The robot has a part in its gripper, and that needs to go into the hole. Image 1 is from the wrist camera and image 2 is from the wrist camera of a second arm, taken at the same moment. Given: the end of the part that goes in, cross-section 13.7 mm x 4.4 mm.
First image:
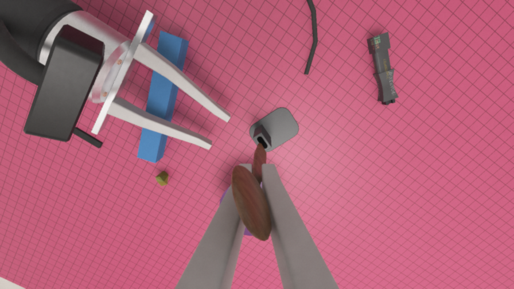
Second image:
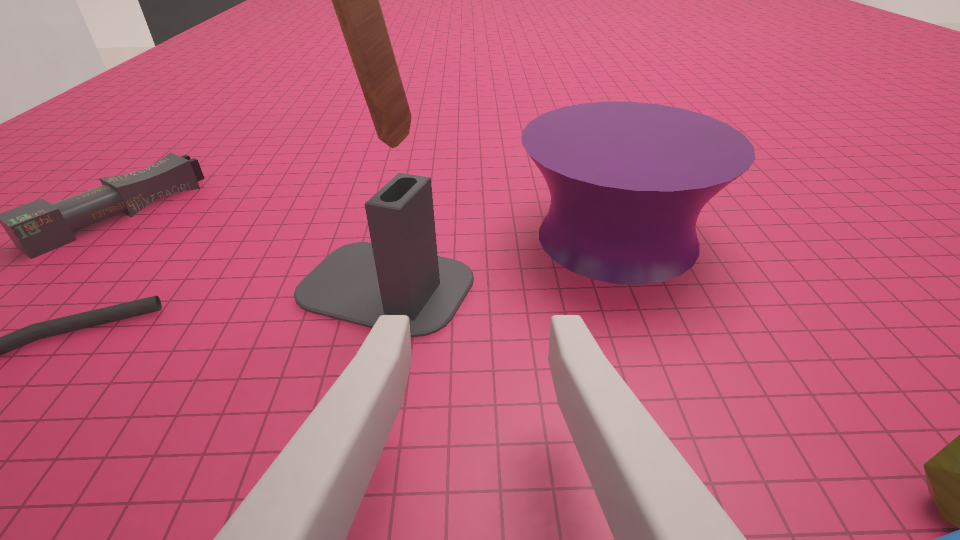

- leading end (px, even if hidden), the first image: [262, 148]
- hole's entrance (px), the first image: [262, 142]
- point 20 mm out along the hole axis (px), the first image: [262, 148]
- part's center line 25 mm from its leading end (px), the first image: [261, 152]
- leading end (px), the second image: [399, 139]
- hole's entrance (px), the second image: [398, 189]
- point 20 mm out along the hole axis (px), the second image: [389, 121]
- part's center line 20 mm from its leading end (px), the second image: [377, 67]
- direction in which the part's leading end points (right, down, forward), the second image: [0.17, 0.72, 0.68]
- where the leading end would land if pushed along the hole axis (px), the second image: [405, 186]
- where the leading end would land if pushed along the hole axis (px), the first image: [262, 144]
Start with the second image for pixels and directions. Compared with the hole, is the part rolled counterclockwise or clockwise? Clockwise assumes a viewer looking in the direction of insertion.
clockwise
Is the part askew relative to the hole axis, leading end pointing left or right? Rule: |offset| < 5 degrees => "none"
right
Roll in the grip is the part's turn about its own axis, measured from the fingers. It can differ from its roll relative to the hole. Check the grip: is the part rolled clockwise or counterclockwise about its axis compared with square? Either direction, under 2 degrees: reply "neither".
counterclockwise
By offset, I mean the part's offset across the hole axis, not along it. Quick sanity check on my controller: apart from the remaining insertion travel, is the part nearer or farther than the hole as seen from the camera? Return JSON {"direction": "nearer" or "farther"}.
{"direction": "farther"}
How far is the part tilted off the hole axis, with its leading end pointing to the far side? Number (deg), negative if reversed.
5
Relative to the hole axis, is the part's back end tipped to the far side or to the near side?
near side
